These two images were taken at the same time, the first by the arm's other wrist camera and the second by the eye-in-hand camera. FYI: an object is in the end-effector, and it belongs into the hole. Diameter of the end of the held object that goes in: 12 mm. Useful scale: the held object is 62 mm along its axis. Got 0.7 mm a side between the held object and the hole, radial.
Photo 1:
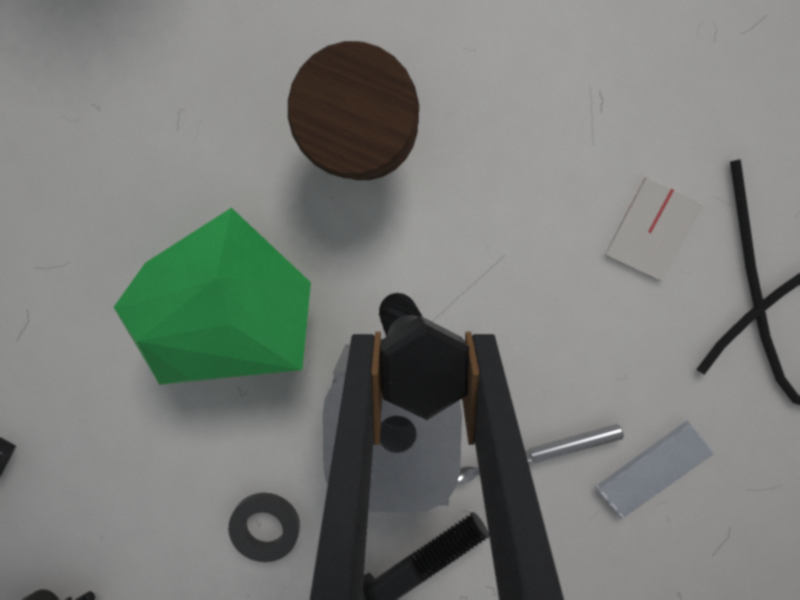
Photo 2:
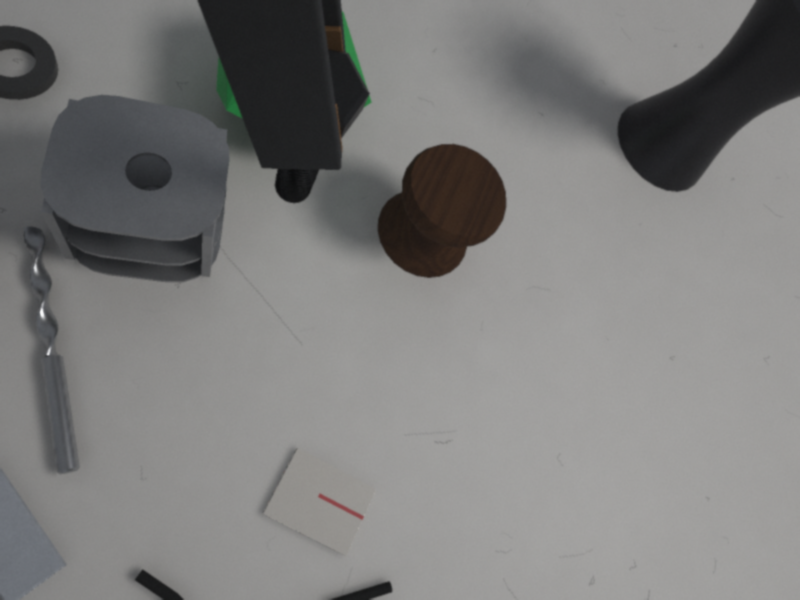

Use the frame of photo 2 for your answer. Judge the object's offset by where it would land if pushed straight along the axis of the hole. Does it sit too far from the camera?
No.
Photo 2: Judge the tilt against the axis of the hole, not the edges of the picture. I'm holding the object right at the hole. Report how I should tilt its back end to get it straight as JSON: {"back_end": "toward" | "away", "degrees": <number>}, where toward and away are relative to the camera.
{"back_end": "away", "degrees": 7.3}
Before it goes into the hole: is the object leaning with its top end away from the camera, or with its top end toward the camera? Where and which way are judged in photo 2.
toward
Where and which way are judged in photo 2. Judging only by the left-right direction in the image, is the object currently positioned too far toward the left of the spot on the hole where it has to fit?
No
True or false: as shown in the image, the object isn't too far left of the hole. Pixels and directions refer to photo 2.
True
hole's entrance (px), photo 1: (396, 434)
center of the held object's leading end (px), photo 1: (397, 310)
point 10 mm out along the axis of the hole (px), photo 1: (395, 446)
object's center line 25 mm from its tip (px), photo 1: (406, 330)
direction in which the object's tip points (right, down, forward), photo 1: [-0.11, -0.20, 0.97]
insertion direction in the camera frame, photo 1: [0.02, -0.18, 0.98]
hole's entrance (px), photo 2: (148, 171)
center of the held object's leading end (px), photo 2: (292, 186)
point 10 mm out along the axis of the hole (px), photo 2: (146, 154)
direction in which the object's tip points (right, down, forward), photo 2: [-0.28, 0.19, 0.94]
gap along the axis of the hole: 5.7 mm
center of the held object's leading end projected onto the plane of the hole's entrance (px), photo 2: (290, 195)
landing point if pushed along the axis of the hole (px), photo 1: (397, 306)
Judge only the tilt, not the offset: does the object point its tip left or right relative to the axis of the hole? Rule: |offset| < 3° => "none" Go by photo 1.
left
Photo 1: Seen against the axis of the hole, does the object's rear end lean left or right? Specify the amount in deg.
7.5° right
